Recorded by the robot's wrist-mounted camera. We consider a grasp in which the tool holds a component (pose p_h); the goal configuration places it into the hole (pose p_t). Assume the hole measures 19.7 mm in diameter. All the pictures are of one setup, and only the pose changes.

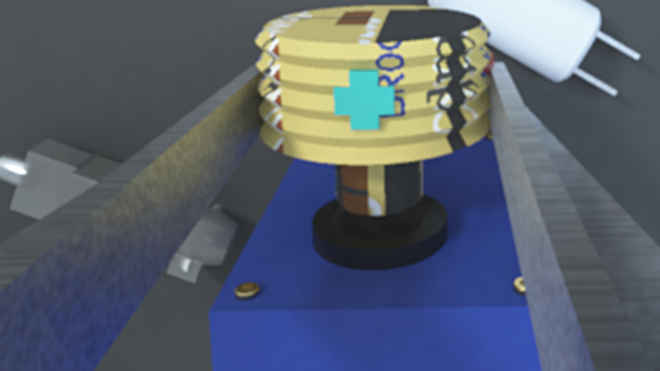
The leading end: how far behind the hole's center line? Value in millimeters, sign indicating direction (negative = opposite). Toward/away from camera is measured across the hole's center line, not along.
0.0
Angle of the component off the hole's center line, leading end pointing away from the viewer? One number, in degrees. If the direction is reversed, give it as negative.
0
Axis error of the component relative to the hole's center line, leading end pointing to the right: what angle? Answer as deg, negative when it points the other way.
0

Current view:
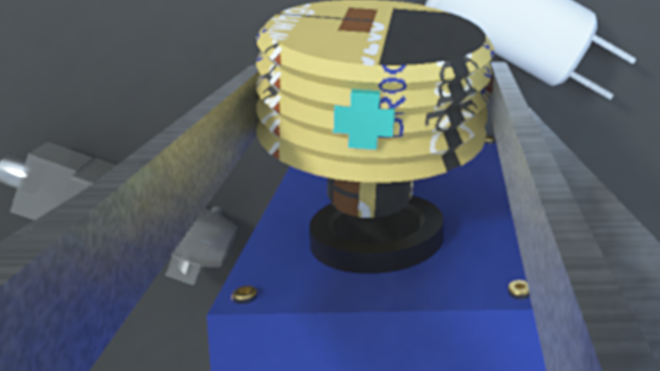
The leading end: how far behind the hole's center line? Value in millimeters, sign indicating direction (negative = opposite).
1.5
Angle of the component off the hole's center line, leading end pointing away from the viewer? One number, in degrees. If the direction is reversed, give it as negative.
7
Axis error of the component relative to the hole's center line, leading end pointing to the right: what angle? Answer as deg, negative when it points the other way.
-4

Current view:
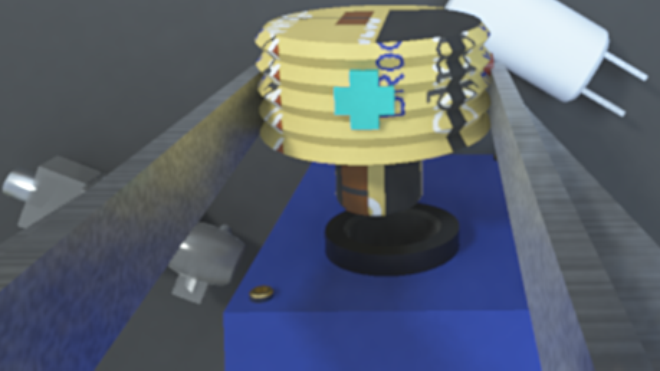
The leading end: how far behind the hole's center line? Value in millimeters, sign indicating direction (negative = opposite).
-0.4
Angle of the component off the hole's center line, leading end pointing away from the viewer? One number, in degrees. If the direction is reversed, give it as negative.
4
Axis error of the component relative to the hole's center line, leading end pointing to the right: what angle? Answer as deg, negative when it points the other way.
1

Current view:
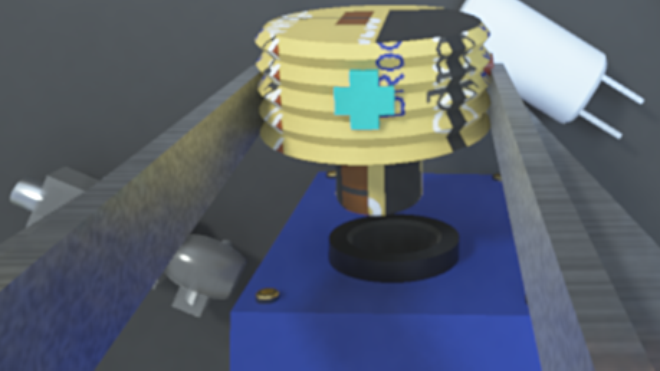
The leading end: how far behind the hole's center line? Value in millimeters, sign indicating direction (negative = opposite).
-4.9
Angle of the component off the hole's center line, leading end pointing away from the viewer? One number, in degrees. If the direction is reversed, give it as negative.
7
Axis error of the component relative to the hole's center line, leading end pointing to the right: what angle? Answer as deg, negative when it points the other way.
2

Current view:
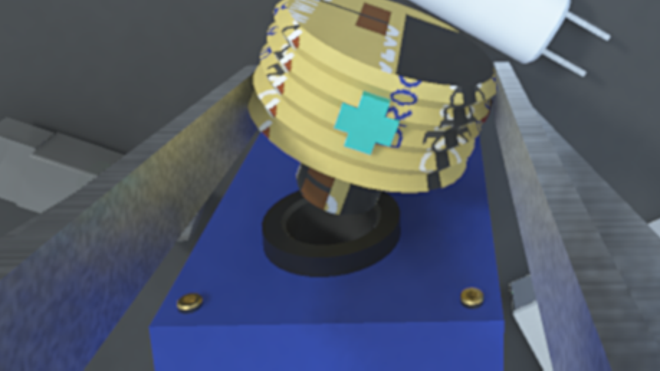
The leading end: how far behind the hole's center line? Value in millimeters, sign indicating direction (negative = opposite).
5.2
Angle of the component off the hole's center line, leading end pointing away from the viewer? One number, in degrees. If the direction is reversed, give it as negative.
5
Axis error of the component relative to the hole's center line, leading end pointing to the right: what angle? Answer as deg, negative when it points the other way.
-20

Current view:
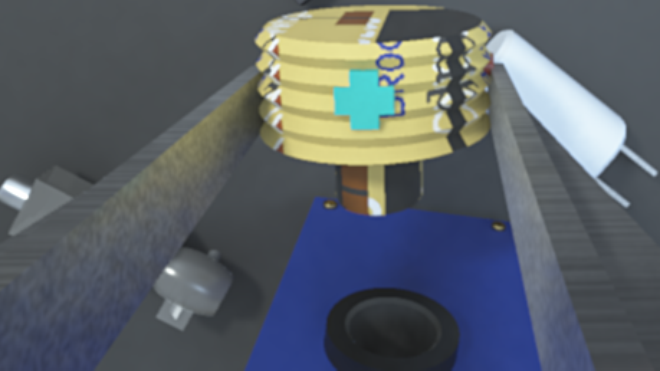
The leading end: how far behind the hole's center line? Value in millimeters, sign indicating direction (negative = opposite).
3.7
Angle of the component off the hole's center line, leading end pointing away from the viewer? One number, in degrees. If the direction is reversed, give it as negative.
-1
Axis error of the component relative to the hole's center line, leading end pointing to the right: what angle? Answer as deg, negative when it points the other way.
9
